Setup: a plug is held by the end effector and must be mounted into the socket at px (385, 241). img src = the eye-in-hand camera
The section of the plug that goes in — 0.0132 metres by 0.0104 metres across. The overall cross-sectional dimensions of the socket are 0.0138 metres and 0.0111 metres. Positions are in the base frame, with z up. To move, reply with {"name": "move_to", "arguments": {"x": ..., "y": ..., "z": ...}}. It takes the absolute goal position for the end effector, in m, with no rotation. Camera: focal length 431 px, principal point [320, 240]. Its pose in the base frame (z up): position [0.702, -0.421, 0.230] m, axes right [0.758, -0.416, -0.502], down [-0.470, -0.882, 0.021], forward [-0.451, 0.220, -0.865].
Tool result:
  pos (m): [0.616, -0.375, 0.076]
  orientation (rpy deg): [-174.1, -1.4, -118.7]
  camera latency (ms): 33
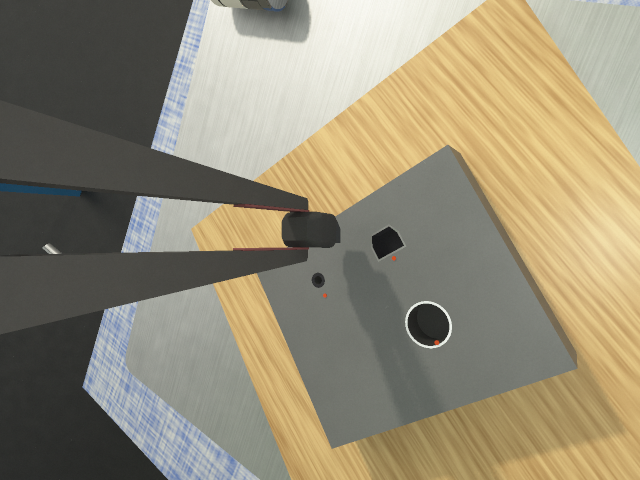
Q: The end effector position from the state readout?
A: [0.616, -0.375, 0.076]

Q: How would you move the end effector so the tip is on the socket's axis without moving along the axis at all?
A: {"name": "move_to", "arguments": {"x": 0.634, "y": -0.390, "z": 0.076}}

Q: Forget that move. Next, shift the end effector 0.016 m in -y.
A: {"name": "move_to", "arguments": {"x": 0.616, "y": -0.391, "z": 0.076}}
